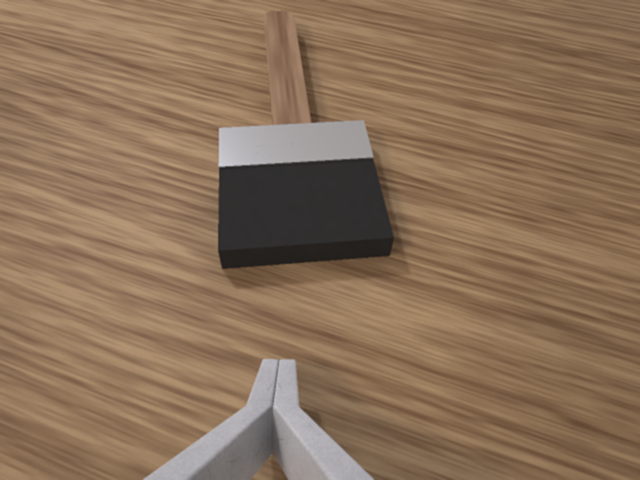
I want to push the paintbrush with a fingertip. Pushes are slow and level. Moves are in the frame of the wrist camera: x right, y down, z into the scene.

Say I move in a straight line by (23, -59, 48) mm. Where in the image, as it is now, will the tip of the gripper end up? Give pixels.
(343, 209)

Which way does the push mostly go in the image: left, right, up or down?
up

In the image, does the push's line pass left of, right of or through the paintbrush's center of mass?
Right of it

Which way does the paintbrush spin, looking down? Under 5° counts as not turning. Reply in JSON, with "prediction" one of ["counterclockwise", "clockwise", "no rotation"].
{"prediction": "counterclockwise"}
